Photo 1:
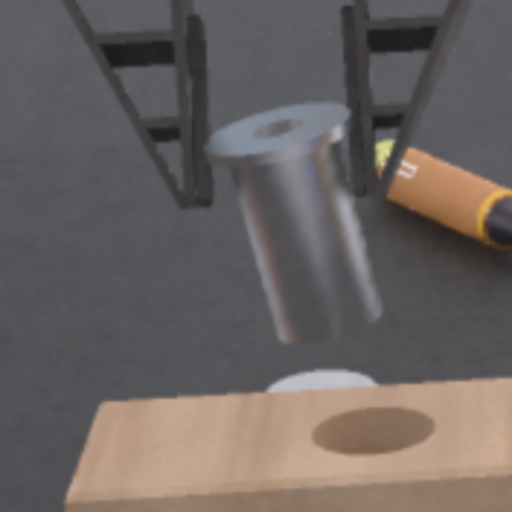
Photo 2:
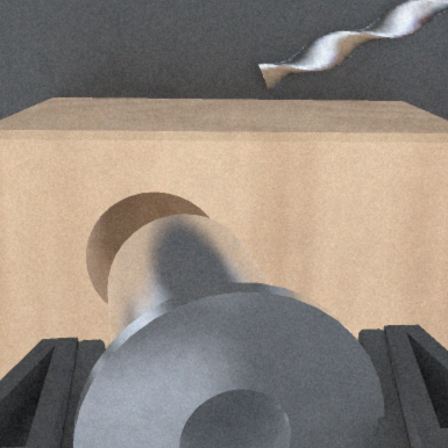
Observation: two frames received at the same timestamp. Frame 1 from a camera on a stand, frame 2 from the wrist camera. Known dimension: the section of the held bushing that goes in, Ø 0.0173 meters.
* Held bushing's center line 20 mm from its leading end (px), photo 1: (298, 206)
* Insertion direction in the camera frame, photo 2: [-0.05, -0.22, 0.97]
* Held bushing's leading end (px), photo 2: (182, 285)
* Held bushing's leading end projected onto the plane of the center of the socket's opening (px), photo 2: (190, 234)
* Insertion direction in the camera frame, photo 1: [0.01, 0.94, 0.33]
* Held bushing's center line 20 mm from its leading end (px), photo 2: (208, 360)
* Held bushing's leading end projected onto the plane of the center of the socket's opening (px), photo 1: (340, 441)
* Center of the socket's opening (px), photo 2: (155, 258)

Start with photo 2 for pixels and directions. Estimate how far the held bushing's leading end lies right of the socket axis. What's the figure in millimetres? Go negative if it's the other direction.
+4.2

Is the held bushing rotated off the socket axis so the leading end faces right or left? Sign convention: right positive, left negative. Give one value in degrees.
-10

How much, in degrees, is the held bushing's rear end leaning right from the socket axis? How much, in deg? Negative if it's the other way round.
+10
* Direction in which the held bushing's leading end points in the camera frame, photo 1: [0.18, 0.92, 0.34]

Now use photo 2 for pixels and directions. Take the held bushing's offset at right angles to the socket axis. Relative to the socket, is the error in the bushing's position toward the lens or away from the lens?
Toward the lens
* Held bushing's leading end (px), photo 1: (330, 321)
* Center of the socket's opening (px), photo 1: (373, 430)

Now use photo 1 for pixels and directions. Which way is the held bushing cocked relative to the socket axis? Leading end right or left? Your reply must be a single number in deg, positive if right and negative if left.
+10

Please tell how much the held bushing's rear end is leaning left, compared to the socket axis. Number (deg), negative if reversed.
+10
